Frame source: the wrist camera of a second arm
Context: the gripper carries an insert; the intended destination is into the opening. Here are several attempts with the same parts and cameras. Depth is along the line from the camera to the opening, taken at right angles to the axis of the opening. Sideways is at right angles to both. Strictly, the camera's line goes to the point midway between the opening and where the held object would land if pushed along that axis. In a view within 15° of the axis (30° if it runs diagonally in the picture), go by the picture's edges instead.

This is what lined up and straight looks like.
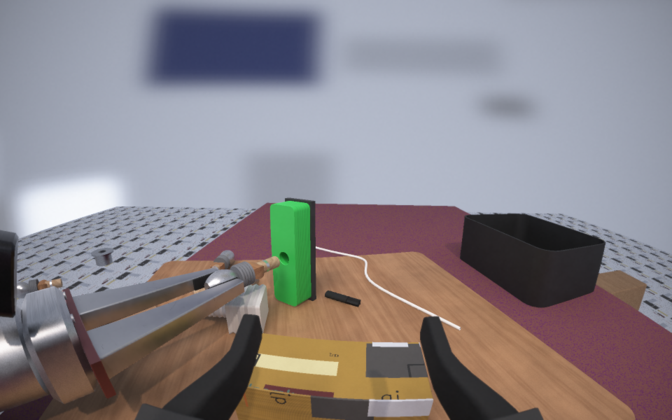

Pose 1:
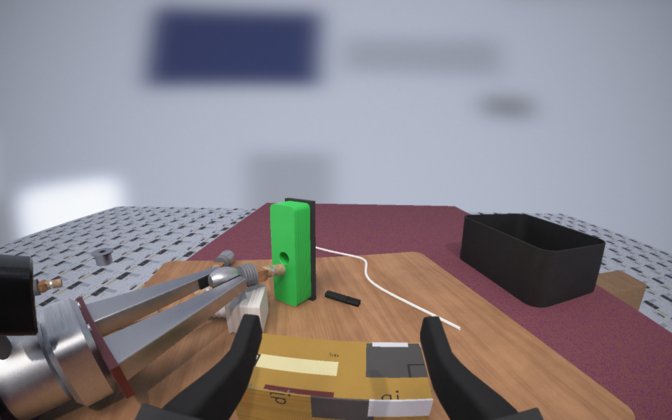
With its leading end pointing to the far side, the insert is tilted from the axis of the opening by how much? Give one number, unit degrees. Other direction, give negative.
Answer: -3
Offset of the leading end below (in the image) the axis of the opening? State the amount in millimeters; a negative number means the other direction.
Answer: 8
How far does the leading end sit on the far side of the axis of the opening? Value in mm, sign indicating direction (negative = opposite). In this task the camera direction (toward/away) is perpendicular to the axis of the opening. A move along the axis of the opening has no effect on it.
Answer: 6
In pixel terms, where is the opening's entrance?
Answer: (283, 258)
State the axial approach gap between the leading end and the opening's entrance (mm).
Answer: 2 mm

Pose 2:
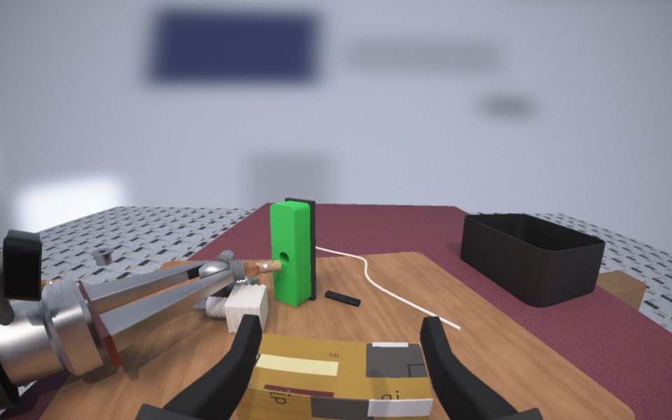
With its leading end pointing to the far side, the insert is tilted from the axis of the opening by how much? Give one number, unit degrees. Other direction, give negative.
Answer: -30
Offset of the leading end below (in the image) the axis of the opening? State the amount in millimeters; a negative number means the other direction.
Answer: 5
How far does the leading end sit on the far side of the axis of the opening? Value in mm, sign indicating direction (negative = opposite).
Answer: 2
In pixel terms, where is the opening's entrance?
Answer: (283, 258)
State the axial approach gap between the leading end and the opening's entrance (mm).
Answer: 5 mm

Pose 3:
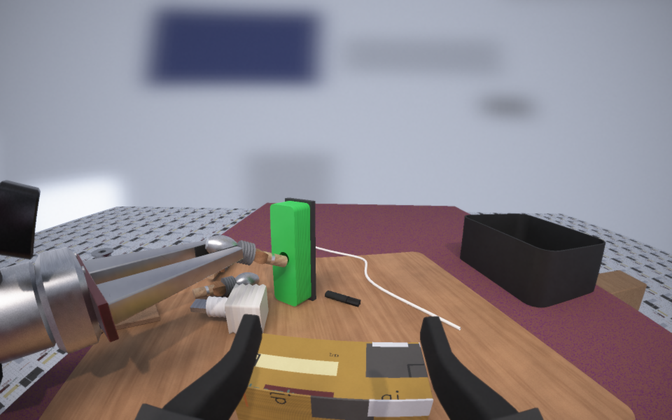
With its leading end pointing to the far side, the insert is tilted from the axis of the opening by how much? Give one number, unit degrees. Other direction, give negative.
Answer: -9
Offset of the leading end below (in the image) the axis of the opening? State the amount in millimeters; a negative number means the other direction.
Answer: 3
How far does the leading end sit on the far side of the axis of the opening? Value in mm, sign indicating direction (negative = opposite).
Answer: -2
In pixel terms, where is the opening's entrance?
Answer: (283, 258)
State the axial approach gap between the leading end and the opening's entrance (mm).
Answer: 3 mm

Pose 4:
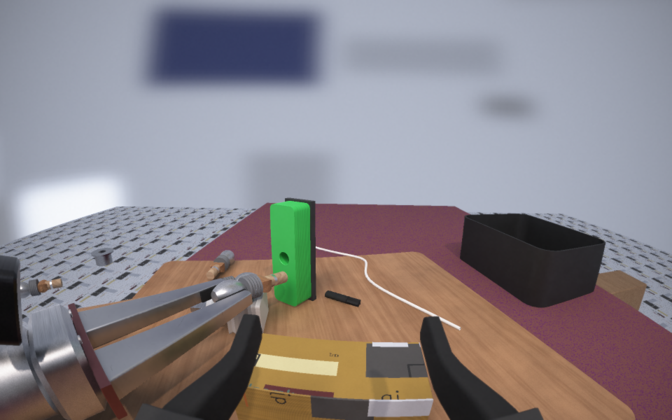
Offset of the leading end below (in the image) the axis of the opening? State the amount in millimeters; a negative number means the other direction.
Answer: 15
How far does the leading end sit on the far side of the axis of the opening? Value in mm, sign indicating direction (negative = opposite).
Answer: -1
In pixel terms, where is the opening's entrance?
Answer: (283, 258)
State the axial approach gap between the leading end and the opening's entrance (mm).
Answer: 11 mm

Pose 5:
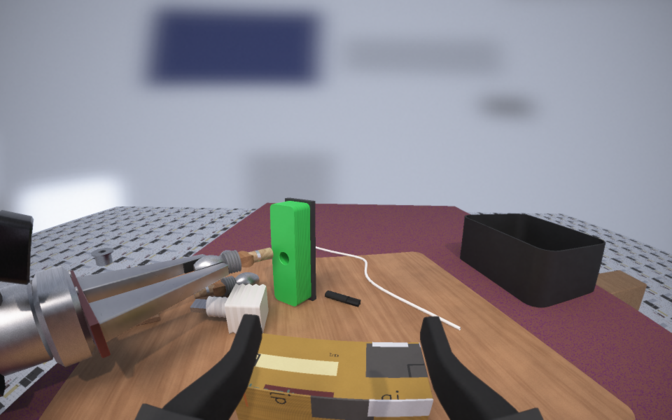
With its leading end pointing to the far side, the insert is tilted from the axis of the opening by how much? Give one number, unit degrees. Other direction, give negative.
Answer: -16
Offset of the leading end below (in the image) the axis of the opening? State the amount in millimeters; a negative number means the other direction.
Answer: -9
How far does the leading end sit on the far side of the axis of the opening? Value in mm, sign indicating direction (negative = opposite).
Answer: 10
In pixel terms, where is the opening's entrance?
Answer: (283, 258)
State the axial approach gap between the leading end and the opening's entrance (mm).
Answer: 4 mm

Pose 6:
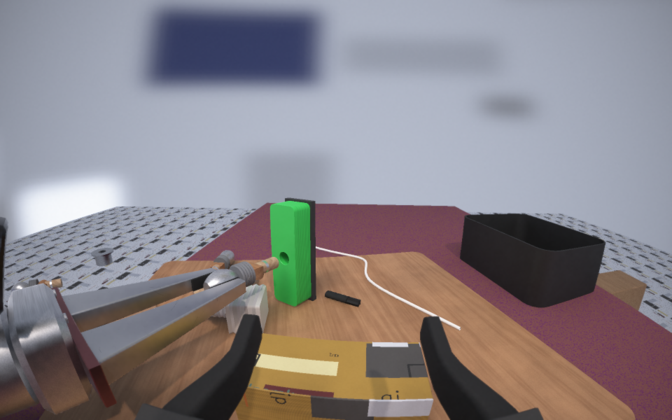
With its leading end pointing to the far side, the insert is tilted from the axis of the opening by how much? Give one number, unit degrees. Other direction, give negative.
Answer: 4
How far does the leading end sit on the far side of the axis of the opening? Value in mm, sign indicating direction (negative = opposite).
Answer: -5
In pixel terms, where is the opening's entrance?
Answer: (283, 258)
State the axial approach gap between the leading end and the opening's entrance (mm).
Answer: 16 mm

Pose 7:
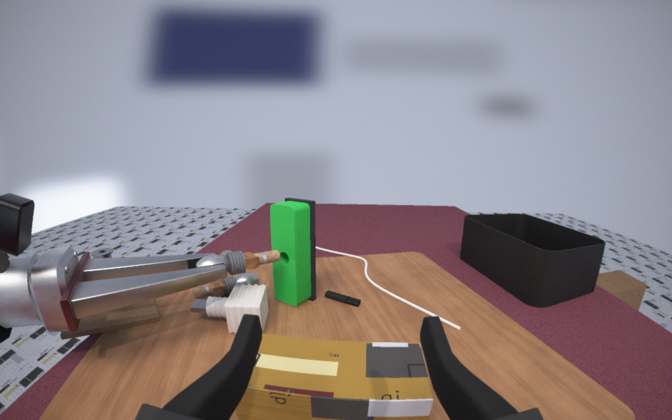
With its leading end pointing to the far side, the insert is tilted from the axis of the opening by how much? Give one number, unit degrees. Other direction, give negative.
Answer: -18
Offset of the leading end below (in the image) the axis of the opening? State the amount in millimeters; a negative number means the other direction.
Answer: -5
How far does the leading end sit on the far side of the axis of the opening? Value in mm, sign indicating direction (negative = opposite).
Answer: -2
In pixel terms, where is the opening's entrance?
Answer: (283, 258)
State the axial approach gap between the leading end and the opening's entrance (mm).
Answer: 8 mm
